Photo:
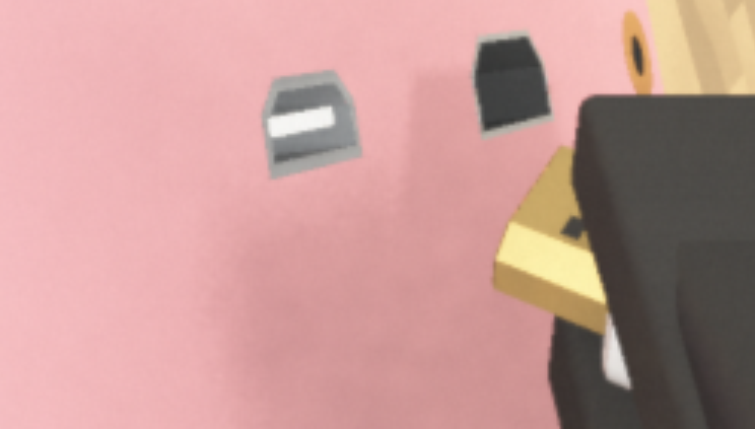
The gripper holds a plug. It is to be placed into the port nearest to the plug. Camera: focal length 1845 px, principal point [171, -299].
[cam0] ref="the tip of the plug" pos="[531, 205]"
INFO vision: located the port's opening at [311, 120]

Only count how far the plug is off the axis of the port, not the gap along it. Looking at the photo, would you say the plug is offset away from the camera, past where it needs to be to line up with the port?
Yes

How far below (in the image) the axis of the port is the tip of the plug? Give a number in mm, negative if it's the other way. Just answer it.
8

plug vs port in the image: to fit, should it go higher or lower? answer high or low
high

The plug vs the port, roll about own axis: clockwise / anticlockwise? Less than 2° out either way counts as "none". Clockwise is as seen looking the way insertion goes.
Anticlockwise

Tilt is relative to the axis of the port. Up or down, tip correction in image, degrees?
Down 26.0°
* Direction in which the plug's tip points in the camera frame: [-0.84, -0.23, 0.48]

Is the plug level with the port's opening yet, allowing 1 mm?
No
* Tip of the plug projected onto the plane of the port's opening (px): [363, 222]
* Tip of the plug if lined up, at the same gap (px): [482, 98]
